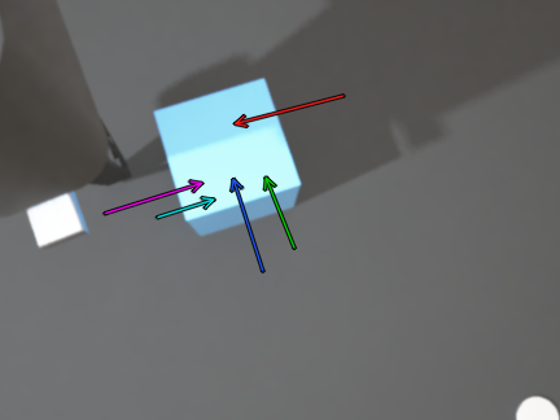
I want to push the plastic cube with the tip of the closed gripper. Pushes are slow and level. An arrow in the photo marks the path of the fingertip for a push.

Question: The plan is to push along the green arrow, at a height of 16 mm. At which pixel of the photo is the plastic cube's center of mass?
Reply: [229, 163]

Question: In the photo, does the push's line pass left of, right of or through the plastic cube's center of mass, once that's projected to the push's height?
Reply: Right of it

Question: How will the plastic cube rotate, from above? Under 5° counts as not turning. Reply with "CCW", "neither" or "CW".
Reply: CCW
